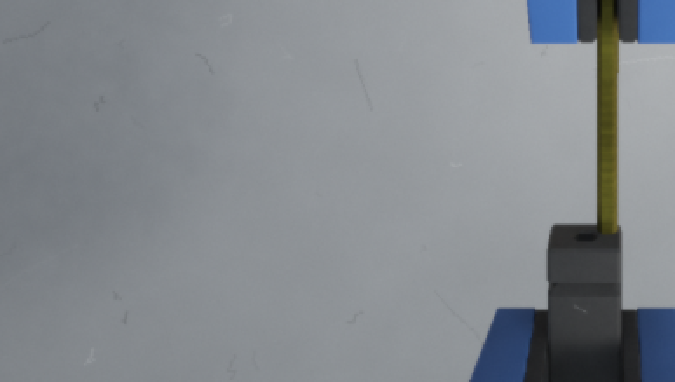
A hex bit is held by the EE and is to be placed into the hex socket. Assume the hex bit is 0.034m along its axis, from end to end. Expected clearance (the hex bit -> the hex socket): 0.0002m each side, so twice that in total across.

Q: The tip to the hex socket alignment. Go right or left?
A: left

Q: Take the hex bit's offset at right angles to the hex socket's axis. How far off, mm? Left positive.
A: -3.1 mm

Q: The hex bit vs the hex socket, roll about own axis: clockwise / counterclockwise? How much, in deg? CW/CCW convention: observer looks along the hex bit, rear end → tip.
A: Hard to tell from this view: somewhere between 29.0 deg clockwise and 9.0 deg counterclockwise. A closer look or another angle would help.

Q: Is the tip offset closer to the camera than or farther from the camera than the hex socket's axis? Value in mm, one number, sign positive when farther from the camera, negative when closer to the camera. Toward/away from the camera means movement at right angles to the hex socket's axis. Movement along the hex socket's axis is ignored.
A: 1.0

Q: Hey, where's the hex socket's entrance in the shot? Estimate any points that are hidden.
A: (585, 235)

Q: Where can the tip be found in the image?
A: (607, 231)

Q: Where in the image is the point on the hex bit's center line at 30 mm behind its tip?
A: (607, 17)

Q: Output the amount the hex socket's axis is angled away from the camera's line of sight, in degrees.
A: 67.1 deg

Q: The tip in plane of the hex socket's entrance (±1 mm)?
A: yes

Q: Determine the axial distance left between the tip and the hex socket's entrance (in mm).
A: 0.1 mm

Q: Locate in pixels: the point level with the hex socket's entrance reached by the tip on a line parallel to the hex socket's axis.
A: (607, 232)

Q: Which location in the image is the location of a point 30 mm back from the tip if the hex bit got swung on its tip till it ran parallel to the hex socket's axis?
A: (607, 17)
